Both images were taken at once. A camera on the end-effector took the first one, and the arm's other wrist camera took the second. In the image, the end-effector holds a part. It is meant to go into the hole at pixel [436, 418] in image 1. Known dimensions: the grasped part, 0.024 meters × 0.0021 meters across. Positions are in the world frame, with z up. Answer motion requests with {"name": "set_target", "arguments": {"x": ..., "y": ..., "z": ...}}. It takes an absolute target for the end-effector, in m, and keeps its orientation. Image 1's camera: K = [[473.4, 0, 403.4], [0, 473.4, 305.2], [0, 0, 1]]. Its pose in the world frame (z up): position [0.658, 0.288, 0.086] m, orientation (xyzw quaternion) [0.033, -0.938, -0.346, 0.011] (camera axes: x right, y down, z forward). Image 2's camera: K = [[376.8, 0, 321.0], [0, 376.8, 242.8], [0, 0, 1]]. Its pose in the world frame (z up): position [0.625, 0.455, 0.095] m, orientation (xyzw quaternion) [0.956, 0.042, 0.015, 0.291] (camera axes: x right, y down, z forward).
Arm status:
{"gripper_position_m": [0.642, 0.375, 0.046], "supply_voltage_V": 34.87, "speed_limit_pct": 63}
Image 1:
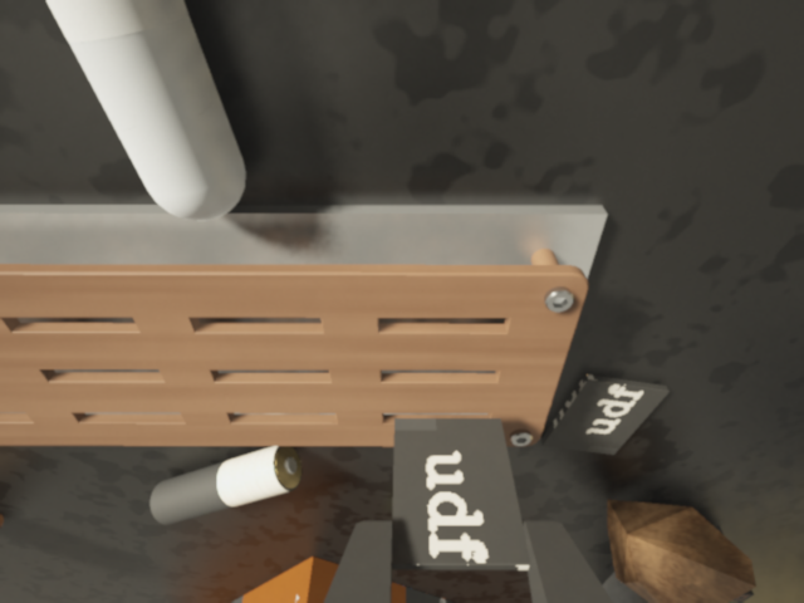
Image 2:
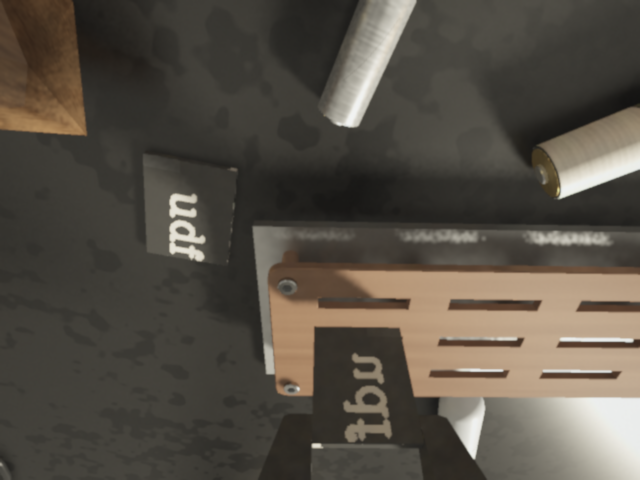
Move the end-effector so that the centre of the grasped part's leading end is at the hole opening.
{"name": "set_target", "arguments": {"x": 0.644, "y": 0.381, "z": 0.042}}
